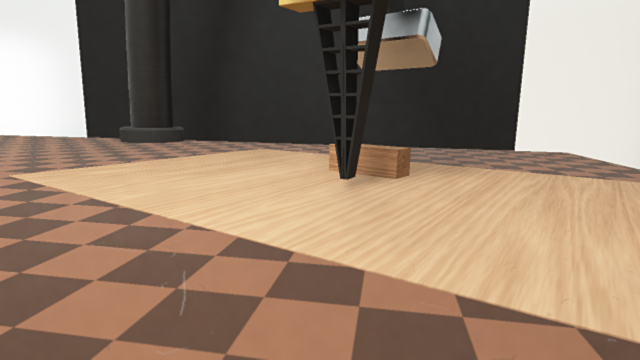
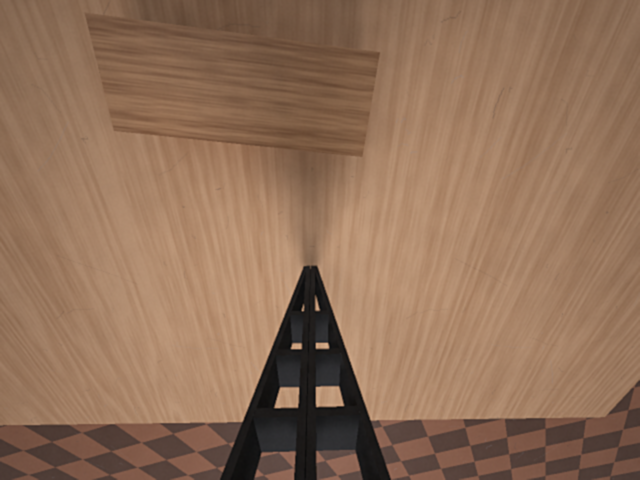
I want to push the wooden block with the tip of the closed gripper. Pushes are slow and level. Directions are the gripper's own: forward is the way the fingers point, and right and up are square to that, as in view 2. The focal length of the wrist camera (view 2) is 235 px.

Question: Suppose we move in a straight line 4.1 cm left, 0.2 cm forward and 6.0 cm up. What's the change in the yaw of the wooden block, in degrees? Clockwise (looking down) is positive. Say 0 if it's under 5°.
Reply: 18

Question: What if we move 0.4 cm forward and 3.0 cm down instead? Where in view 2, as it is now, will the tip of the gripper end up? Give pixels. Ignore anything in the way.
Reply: (312, 323)
